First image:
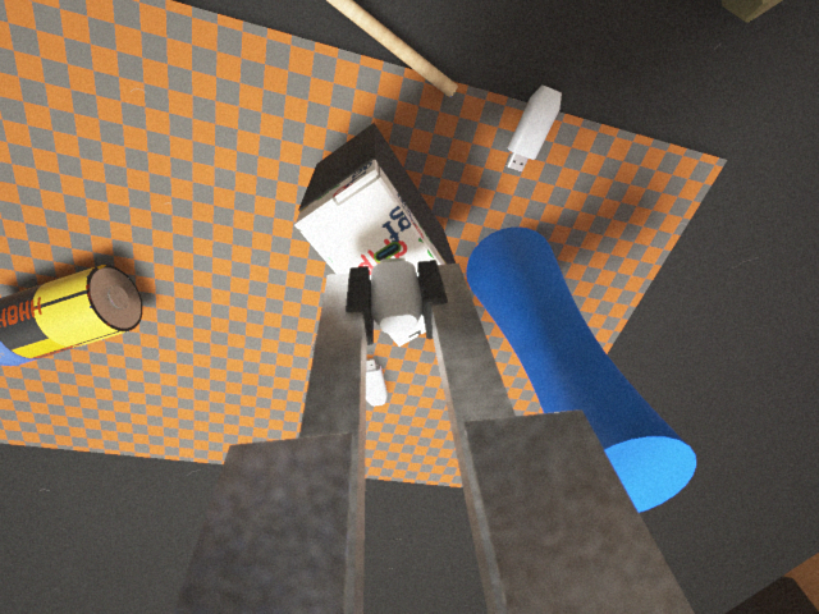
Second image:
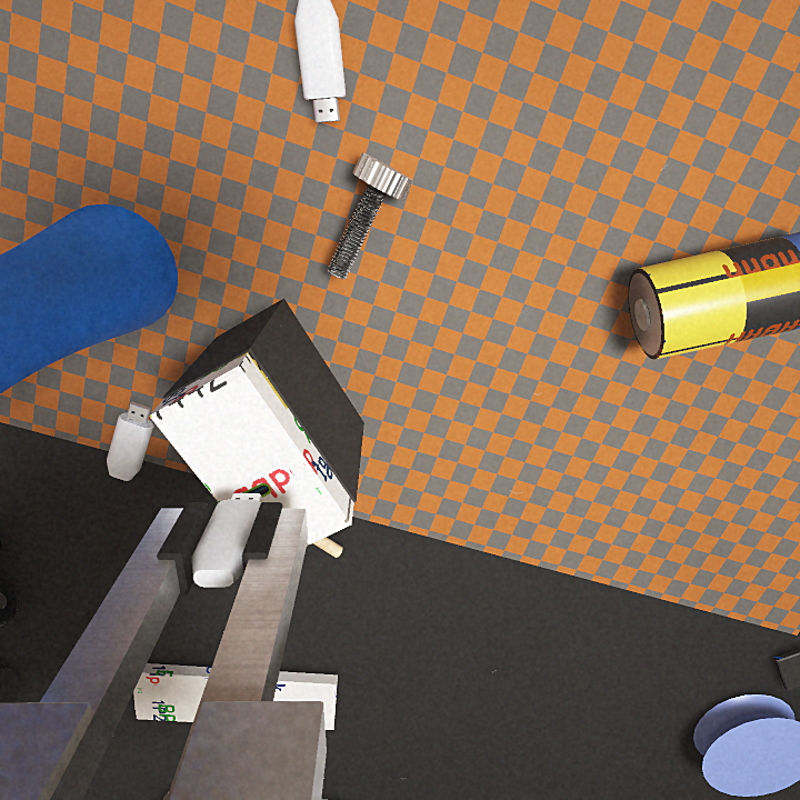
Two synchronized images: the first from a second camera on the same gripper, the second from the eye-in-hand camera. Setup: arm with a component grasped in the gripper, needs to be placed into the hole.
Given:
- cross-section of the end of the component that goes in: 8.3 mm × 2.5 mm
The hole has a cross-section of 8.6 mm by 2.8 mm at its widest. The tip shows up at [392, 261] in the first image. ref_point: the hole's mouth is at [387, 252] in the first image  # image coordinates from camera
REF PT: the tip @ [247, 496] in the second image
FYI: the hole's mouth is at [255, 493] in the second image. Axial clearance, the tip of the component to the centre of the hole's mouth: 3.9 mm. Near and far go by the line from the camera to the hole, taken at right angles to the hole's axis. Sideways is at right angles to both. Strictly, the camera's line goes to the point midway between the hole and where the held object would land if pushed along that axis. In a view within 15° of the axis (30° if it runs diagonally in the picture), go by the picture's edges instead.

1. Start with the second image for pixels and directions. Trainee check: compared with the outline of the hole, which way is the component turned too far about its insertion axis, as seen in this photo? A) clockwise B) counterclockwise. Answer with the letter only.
A

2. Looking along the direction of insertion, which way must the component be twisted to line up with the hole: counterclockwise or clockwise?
counterclockwise

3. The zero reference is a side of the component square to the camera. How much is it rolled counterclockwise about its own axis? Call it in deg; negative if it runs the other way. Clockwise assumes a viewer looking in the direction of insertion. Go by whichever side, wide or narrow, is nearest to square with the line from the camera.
24

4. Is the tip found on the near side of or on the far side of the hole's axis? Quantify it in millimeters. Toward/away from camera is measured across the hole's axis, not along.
Near side, 0.8 mm

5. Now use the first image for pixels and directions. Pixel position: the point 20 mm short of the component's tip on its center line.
[395, 293]

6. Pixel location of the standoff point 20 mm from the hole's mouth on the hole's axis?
[389, 282]

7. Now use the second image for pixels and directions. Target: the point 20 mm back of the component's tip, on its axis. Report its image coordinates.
[229, 539]

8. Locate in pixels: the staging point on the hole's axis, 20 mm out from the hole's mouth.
[239, 534]

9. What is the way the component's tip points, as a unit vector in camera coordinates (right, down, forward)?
[-0.01, -0.40, 0.92]

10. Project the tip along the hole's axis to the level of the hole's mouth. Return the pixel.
[250, 489]

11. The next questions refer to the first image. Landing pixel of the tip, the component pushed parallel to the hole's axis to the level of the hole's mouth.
[392, 256]
